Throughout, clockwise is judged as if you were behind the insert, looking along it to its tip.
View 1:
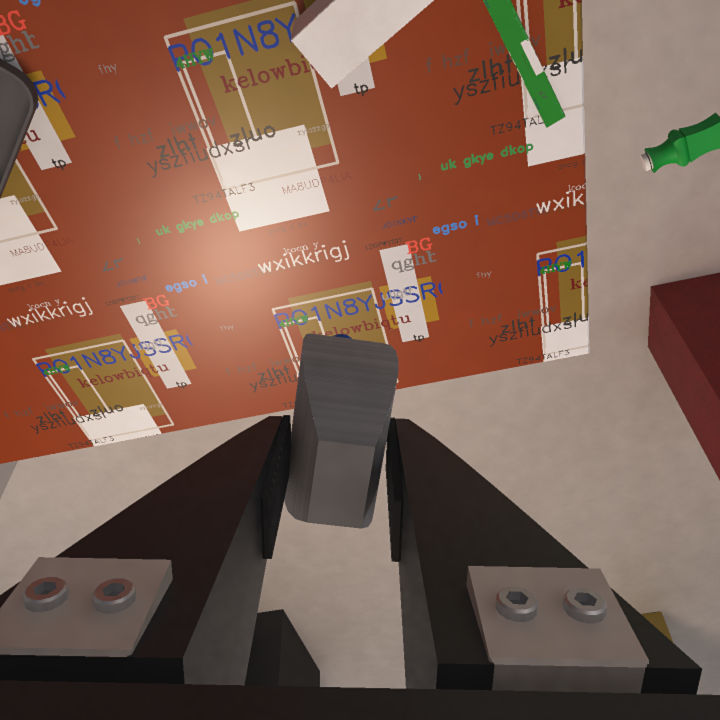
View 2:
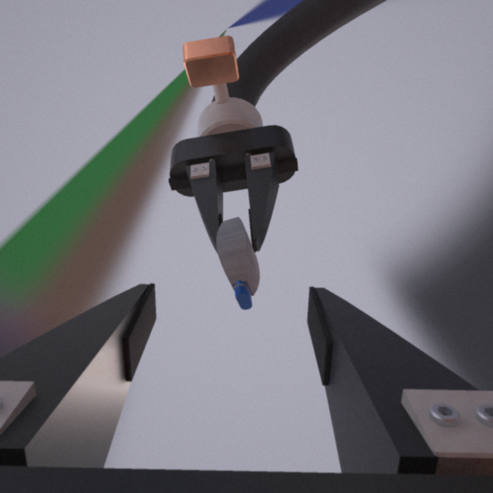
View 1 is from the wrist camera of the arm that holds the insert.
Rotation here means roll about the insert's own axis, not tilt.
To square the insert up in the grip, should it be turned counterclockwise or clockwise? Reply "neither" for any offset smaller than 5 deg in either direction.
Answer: Counterclockwise

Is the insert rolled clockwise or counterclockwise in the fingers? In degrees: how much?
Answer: 7 deg clockwise
